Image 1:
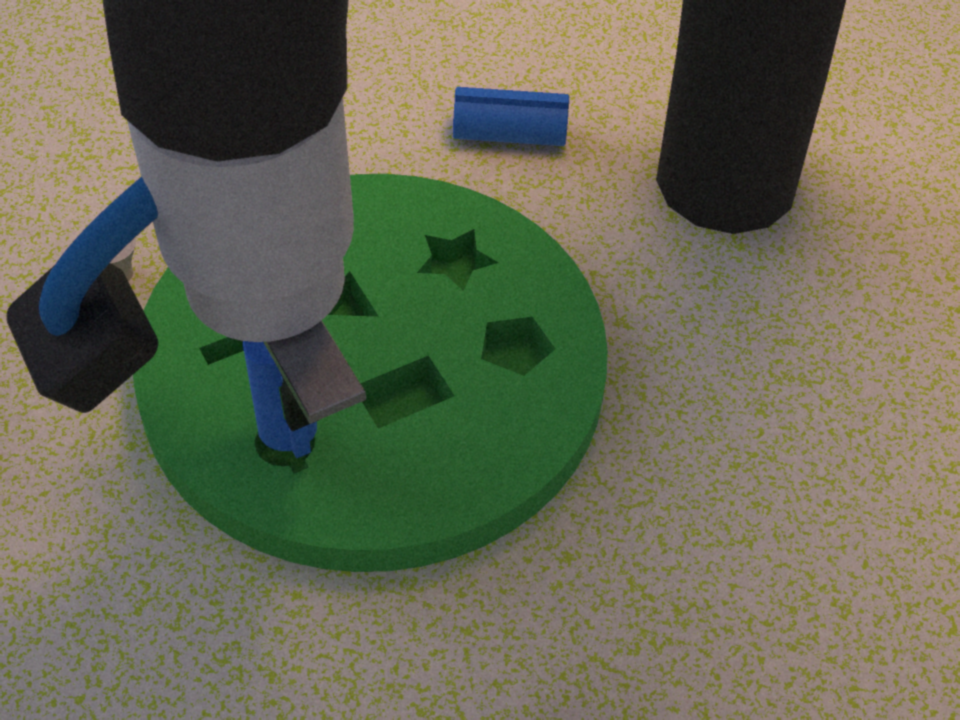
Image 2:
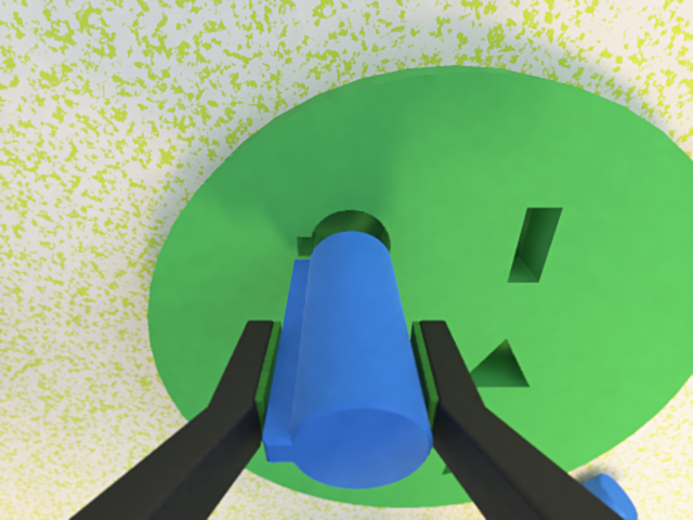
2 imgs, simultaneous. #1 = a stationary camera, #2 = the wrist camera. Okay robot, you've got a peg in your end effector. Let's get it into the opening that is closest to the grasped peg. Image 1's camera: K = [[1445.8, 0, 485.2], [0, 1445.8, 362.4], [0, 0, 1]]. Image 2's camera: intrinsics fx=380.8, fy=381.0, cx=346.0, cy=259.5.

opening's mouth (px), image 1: [285, 441]
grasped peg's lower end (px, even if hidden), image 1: [287, 427]
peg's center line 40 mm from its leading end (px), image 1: [279, 372]
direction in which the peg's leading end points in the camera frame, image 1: [-0.02, 0.62, 0.79]
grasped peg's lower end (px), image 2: [350, 266]
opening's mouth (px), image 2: [350, 247]
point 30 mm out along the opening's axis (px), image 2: [350, 303]
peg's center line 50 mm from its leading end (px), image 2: [357, 399]
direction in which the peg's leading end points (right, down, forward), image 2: [-0.02, -0.53, 0.85]
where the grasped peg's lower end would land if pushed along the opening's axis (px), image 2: [350, 252]
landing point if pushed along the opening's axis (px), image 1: [289, 439]

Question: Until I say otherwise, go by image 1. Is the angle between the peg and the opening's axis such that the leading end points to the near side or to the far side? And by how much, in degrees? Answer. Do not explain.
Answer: near side, 1°

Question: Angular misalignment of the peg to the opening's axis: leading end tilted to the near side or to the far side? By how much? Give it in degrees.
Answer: near side, 1°

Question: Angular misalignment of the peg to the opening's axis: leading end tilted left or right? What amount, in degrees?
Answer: 0°

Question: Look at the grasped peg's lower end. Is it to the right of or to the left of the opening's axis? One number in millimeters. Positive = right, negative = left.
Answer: 2
